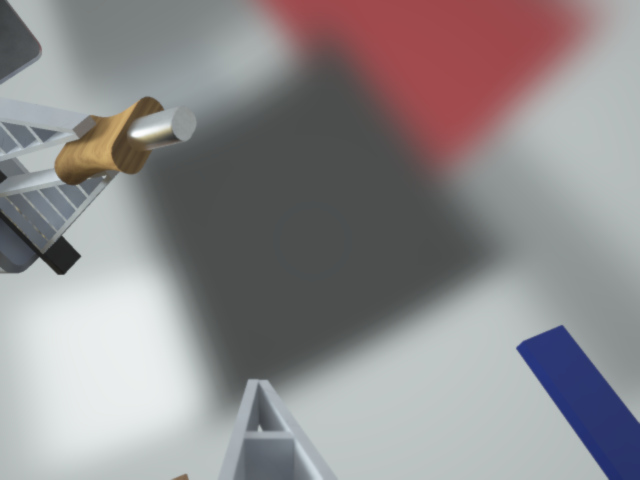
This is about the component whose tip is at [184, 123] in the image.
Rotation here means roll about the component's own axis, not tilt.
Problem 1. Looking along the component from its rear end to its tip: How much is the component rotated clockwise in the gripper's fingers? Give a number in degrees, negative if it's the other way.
+14
